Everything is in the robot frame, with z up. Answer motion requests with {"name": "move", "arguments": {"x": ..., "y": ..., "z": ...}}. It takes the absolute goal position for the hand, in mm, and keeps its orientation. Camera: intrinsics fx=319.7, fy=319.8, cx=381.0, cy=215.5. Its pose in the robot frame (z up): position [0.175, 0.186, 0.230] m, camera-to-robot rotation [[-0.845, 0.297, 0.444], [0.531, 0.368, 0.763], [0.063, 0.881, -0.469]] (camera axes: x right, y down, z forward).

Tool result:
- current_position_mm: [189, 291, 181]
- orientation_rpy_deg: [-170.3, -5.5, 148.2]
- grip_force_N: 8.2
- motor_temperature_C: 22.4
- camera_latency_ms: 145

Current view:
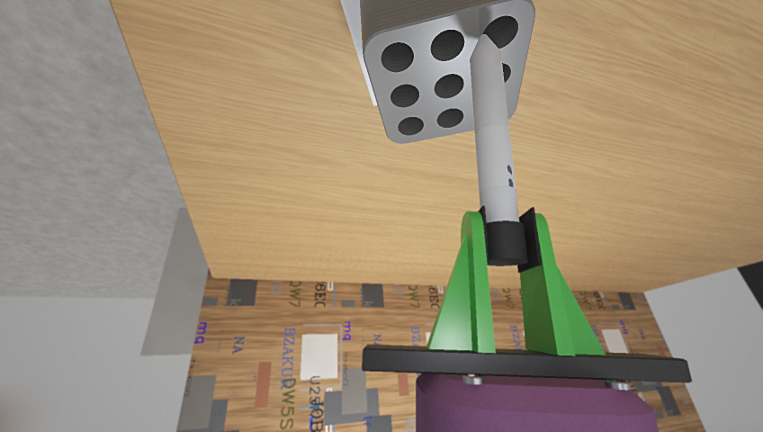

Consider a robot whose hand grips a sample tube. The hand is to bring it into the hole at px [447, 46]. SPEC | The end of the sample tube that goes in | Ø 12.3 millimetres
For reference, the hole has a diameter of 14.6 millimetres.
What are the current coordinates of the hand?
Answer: [189, 291, 181]

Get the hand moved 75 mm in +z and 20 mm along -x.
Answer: {"name": "move", "arguments": {"x": 169, "y": 291, "z": 256}}
